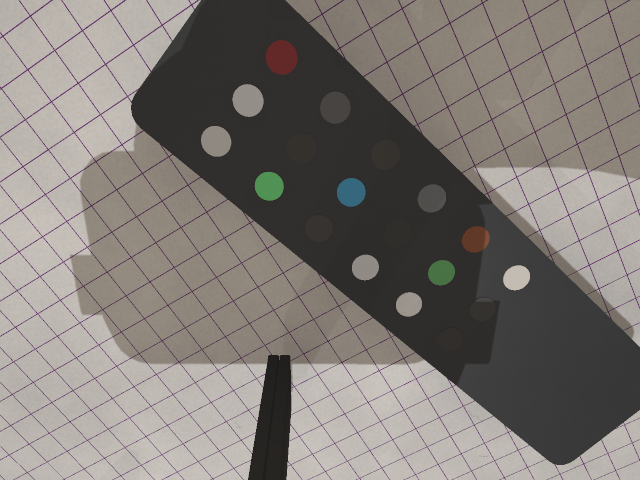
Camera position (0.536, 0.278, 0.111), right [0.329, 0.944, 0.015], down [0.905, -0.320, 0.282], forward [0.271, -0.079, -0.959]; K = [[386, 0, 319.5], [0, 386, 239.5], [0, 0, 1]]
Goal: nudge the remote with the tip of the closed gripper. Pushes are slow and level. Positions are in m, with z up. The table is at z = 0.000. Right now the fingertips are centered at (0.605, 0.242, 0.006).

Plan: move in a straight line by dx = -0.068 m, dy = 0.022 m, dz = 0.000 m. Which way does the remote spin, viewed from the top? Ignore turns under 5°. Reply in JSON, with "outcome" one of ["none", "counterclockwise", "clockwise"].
{"outcome": "clockwise"}

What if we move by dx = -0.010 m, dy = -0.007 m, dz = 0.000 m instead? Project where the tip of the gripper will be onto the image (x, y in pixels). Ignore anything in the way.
(249, 361)

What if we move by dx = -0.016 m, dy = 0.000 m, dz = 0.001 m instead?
(261, 340)

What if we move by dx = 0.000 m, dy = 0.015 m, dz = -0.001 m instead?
(326, 365)
